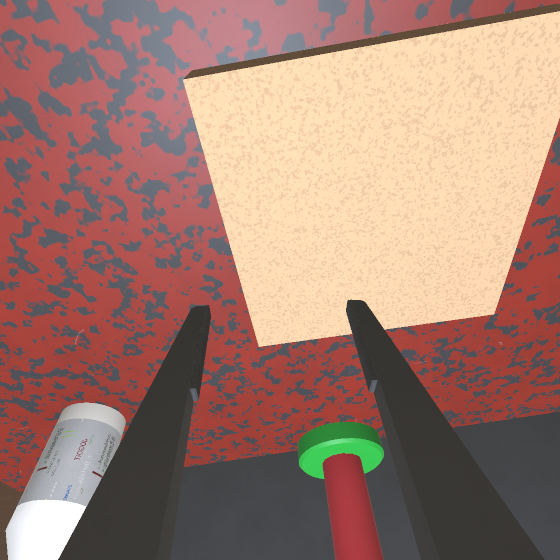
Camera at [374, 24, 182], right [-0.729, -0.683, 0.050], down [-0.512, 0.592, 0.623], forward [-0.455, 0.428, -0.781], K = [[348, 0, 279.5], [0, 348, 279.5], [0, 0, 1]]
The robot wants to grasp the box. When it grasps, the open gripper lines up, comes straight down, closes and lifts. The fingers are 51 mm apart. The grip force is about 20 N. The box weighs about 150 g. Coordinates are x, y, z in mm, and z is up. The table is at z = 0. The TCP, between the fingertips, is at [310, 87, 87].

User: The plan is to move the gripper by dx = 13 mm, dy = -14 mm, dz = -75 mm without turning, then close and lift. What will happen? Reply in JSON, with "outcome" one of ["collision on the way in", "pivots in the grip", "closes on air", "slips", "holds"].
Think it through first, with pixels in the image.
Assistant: Open fingertips: [221, 179] and [321, 177]
Their height above the table: 12 mm
Way in: a finger hits the box at [328, 180].
Answer: {"outcome": "collision on the way in"}

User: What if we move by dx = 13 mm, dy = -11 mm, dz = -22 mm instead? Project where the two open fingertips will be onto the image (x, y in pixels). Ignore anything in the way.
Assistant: [206, 239] and [336, 235]

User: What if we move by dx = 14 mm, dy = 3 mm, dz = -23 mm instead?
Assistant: [183, 258] and [307, 254]

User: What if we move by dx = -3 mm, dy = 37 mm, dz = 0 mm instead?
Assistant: [163, 362] and [284, 356]

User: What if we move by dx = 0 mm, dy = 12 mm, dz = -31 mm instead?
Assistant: [202, 277] and [313, 273]

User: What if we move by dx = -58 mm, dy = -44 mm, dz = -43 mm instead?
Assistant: [370, 255] and [472, 252]

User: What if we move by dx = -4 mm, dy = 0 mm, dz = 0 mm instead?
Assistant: [218, 315] and [353, 309]

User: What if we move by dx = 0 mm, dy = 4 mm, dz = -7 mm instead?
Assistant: [206, 303] and [335, 298]
